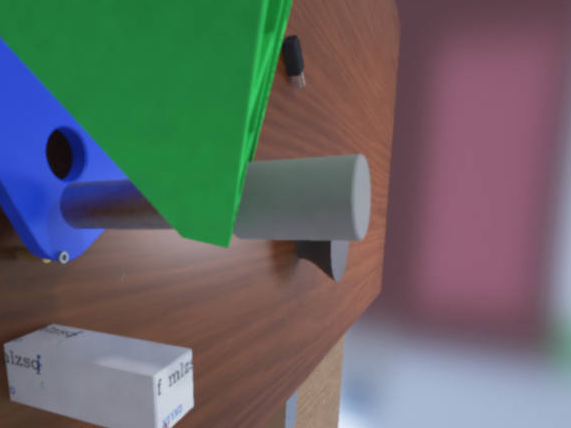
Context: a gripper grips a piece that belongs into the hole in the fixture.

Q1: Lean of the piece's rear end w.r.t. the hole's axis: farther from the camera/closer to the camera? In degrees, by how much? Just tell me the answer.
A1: 2° closer

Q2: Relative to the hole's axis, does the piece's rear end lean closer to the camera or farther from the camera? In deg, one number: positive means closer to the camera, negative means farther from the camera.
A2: 2

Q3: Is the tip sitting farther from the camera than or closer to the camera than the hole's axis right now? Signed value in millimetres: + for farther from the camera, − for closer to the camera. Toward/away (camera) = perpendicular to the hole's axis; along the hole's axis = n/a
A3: -4.8

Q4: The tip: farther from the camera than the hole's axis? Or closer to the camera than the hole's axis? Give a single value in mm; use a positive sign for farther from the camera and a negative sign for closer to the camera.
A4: -4.8

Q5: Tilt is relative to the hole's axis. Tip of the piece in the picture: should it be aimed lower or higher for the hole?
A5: higher

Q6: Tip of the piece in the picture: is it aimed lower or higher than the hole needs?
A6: lower

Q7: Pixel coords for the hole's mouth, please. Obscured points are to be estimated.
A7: [68, 154]

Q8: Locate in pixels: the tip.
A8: [75, 205]

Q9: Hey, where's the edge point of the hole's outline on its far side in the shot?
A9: [87, 156]

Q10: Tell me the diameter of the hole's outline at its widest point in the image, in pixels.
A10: 55

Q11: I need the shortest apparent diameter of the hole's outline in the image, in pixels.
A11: 39

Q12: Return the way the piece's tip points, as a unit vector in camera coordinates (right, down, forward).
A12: [-0.89, -0.04, 0.45]

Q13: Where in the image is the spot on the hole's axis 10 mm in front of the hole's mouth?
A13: [90, 154]

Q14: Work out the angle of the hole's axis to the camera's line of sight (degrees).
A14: 46

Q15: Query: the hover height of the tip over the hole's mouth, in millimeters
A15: 6.8

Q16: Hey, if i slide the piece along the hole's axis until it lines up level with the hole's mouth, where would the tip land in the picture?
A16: [60, 205]
